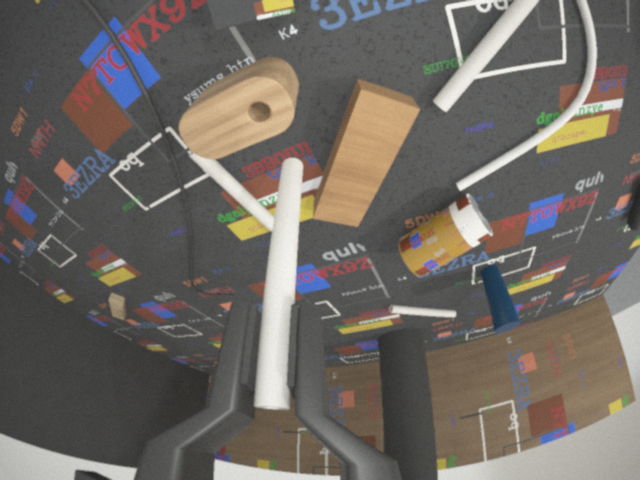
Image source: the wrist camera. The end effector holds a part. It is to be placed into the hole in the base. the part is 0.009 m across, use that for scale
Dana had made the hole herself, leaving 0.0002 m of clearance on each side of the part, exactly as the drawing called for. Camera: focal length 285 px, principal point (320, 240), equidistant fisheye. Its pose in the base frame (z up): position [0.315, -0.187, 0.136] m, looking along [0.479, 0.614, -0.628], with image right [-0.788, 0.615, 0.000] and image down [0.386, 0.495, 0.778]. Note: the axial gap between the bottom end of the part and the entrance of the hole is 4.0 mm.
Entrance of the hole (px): (258, 113)
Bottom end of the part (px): (292, 166)
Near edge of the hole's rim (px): (260, 103)
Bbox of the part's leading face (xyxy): [282, 157, 302, 174]
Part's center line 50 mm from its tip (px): (282, 262)
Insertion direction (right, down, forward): [0.00, -0.78, 0.63]
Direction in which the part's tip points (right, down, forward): [0.00, -0.78, 0.63]
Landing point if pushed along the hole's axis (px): (293, 160)
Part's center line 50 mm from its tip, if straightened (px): (282, 262)
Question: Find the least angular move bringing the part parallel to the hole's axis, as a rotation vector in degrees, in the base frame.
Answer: [0, 0, 0]
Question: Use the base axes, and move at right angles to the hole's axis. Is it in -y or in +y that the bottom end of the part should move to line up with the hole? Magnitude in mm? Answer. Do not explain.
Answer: -y, 26.8 mm
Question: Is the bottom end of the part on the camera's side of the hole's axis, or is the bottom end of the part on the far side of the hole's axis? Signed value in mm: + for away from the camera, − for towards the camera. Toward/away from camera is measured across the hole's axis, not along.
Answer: +19.8
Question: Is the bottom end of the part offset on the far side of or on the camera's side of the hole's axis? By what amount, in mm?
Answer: Far side, 19.8 mm
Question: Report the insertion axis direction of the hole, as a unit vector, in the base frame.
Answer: [0.00, 0.00, -1.00]
